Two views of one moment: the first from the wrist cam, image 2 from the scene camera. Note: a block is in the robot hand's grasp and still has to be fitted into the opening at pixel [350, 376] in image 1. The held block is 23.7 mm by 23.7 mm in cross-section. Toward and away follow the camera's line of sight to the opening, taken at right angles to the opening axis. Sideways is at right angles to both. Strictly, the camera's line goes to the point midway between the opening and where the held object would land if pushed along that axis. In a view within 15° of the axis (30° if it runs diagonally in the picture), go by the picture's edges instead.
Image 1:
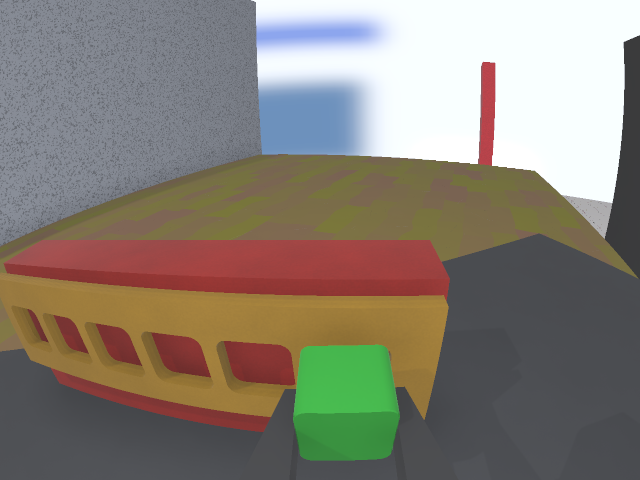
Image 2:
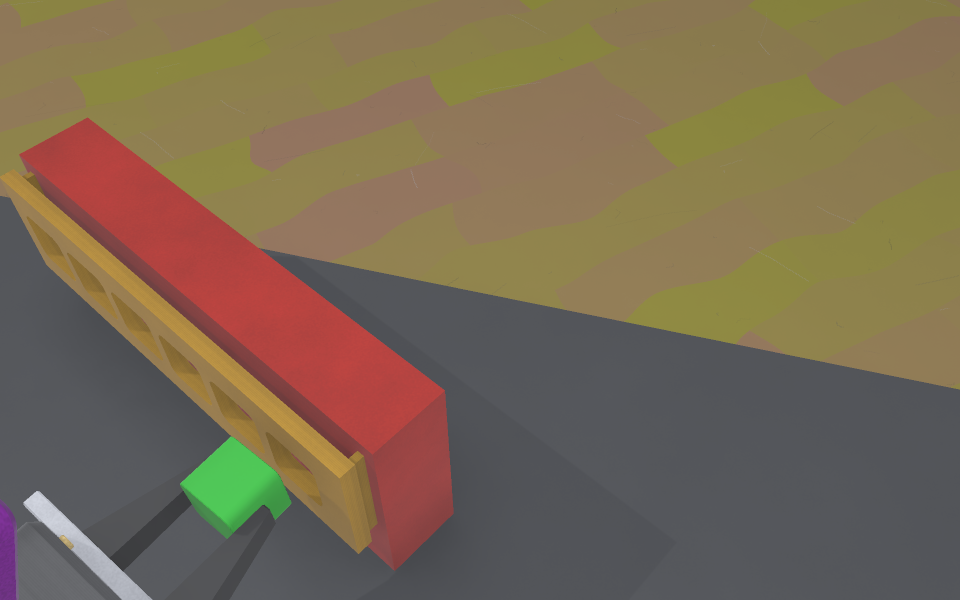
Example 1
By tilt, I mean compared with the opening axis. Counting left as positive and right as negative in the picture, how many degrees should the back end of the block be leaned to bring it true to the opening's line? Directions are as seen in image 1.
3.7°
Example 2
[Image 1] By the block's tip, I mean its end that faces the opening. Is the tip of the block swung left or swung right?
It's swung left.
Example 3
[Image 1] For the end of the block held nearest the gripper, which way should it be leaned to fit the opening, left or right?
left
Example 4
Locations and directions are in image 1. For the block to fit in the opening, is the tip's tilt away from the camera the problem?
No
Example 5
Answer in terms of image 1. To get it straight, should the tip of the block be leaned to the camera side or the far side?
Lean it 2.8° to the far side.
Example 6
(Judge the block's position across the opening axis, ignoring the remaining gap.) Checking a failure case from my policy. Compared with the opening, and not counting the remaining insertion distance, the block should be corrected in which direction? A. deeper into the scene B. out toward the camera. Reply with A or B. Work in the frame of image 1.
A
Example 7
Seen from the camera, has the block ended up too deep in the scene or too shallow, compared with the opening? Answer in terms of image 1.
Too shallow
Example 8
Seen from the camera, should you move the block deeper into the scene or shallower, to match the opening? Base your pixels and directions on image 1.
Deeper
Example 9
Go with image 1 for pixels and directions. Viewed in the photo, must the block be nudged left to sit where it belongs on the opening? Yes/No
No
